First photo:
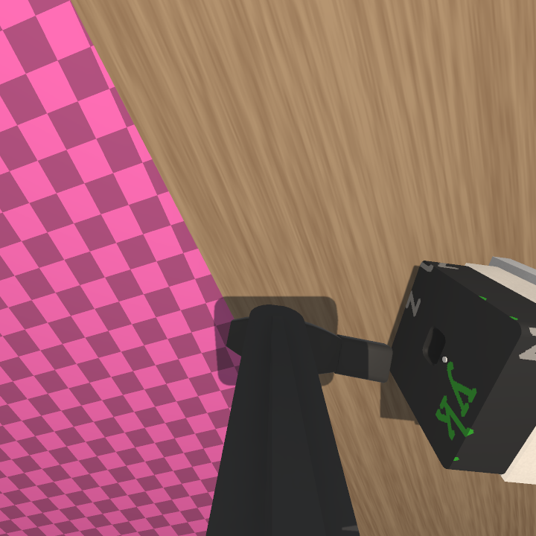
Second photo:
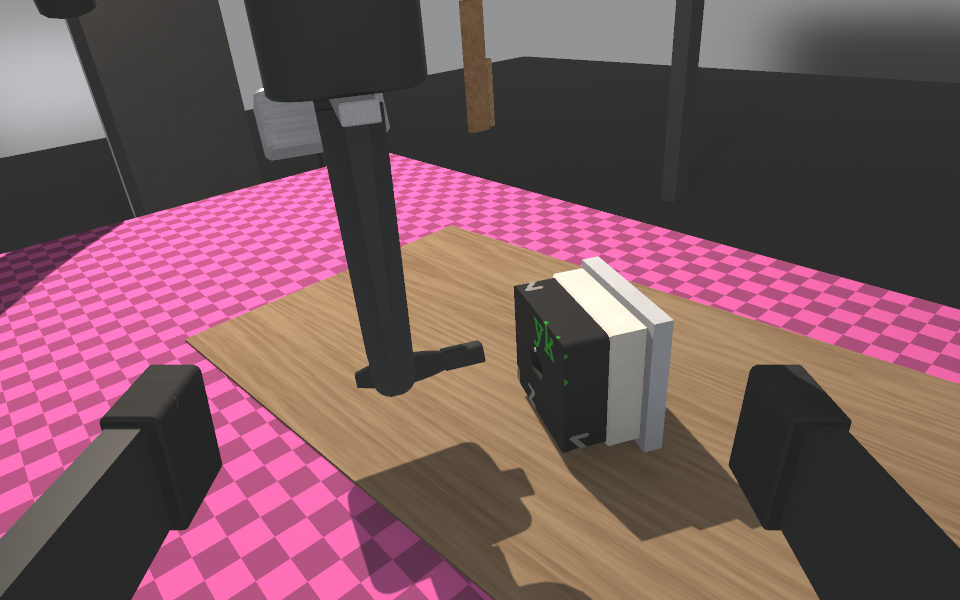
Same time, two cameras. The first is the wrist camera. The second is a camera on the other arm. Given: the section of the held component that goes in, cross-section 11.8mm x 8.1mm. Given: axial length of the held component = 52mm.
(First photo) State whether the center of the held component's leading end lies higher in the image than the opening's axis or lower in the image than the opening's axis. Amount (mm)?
lower, 7.7 mm

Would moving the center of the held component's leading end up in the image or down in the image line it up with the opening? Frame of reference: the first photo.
up

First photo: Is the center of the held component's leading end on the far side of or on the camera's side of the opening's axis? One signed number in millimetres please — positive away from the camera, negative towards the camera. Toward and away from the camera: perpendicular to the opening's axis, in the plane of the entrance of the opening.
-10.9

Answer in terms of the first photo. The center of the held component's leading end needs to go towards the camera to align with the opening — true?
no

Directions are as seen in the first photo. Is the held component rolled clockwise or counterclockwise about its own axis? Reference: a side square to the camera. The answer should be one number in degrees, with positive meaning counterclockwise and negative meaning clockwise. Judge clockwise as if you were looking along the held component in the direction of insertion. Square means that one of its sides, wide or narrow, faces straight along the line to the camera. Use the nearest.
-12

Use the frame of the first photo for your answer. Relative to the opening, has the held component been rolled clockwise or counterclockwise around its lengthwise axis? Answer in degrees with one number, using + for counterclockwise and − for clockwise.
23

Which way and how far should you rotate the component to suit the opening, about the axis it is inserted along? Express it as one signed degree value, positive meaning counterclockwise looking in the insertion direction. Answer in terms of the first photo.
-23°

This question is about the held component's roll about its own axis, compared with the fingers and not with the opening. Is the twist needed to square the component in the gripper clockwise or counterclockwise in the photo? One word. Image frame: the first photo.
clockwise

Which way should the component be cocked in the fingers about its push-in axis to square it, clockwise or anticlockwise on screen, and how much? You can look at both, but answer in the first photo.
clockwise, 22°
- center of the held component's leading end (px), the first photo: (385, 362)
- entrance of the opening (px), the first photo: (433, 345)
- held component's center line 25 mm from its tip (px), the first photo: (310, 348)
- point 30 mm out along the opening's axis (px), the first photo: (355, 336)
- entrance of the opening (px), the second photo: (536, 364)
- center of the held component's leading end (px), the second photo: (481, 350)
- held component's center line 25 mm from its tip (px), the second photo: (422, 364)
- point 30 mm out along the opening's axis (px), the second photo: (469, 380)
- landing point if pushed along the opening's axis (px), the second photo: (535, 338)
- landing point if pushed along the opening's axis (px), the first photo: (454, 370)
